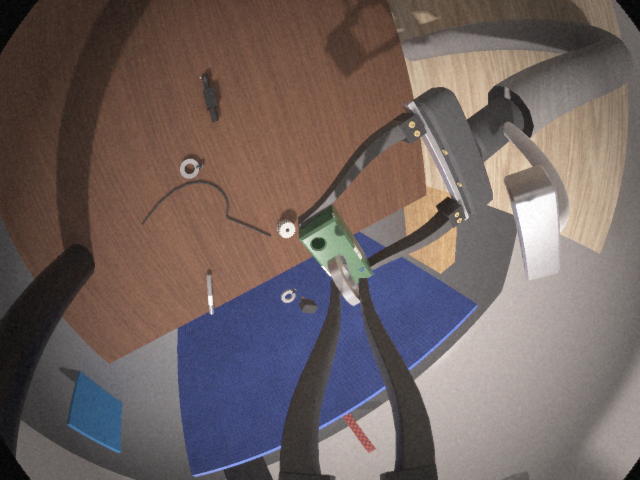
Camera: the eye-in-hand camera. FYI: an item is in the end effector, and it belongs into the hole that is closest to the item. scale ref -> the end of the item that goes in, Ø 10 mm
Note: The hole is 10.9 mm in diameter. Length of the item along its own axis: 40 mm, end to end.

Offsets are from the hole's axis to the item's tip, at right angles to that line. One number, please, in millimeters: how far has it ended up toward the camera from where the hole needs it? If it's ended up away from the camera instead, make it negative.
-5.4 mm

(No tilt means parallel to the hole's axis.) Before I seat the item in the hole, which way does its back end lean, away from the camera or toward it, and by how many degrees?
Toward the camera, by 2 degrees.

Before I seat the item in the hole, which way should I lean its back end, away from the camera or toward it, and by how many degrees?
Away from the camera, by 2 degrees.

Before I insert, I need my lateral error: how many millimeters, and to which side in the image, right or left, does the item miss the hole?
12.1 mm, right

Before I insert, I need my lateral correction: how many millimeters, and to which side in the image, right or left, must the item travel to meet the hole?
12.1 mm, left

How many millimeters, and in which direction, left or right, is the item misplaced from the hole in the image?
12.1 mm, right
